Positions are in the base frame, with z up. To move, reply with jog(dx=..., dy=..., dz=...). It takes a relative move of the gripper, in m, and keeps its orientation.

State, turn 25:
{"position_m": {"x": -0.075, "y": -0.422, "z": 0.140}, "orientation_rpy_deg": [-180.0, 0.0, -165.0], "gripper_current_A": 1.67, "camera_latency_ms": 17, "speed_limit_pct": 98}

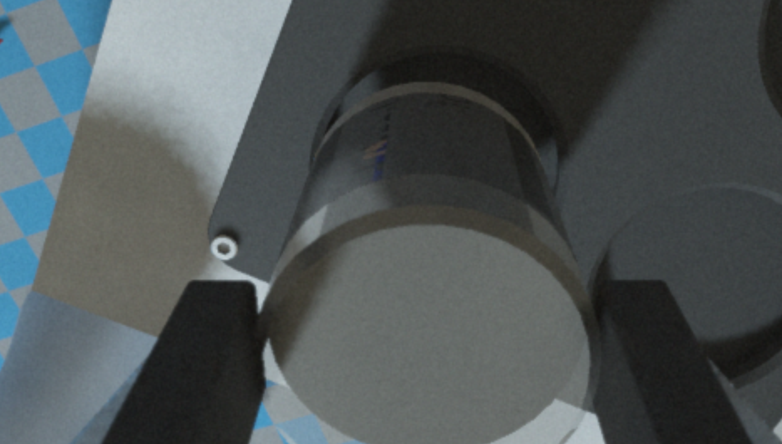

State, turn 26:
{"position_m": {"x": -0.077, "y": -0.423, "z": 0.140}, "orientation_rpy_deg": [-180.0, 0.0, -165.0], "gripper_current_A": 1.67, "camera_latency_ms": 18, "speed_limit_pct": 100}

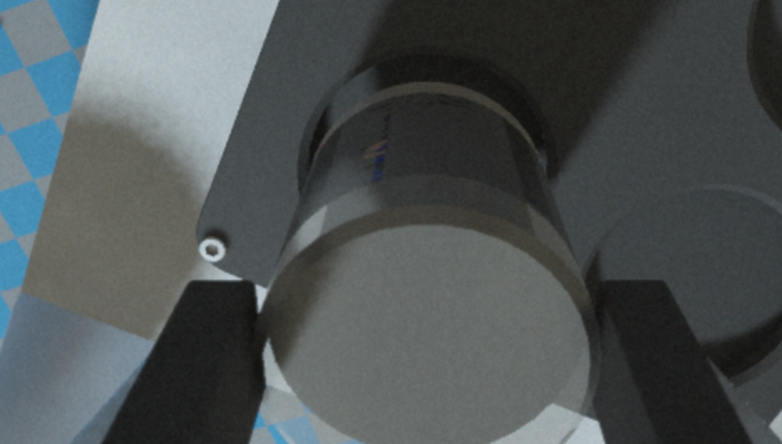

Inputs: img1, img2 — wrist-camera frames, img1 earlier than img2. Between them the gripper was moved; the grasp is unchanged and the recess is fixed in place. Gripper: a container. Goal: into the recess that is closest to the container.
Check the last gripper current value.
1.67 A
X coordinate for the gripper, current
-0.077
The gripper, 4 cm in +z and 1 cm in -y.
jog(dx=0.000, dy=-0.010, dz=0.040)
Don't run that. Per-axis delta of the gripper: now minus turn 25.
{"x": -0.002, "y": -0.001, "z": 0.000}
